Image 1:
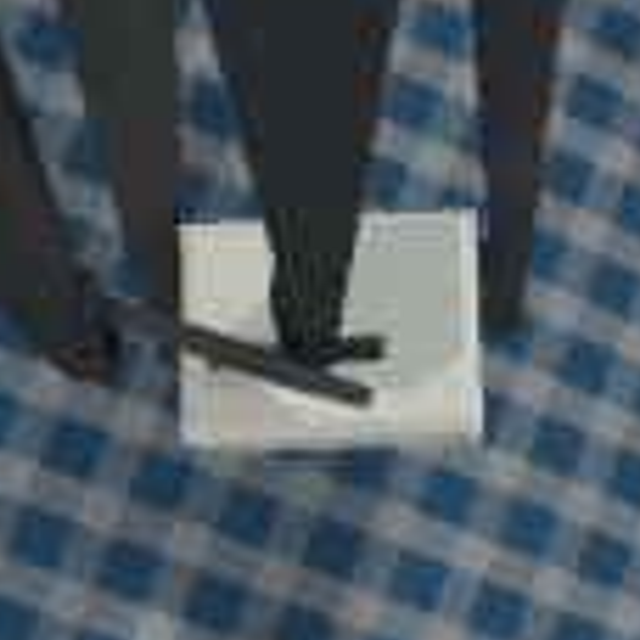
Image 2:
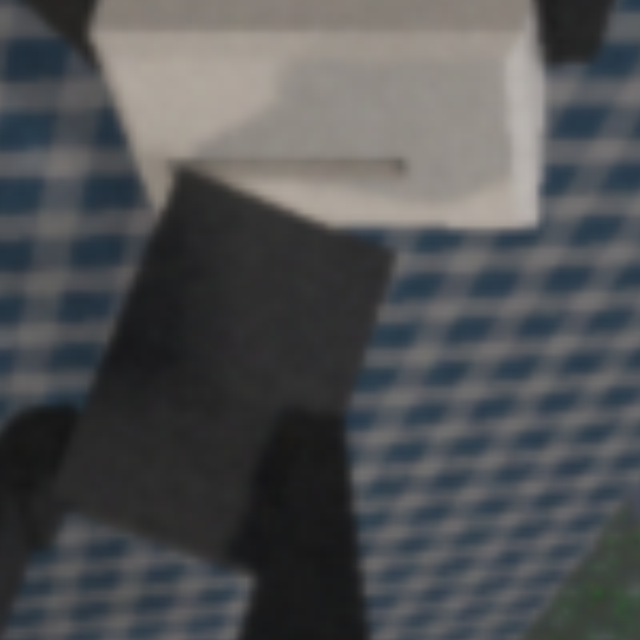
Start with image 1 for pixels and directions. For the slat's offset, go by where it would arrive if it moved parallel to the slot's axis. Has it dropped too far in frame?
Yes
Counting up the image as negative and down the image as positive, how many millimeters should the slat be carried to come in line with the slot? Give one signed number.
-3 mm
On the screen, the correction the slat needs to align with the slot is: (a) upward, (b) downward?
(a) upward
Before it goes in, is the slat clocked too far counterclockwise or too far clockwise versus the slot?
clockwise
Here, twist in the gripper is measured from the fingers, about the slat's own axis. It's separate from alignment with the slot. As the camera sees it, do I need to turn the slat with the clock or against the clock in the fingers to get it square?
against
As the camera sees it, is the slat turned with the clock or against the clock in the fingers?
with
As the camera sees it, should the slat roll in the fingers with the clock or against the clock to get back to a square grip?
against the clock
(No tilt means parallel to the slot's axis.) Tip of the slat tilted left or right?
Right
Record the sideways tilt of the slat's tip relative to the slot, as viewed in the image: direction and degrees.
Right, 11°
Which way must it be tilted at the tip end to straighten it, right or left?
left
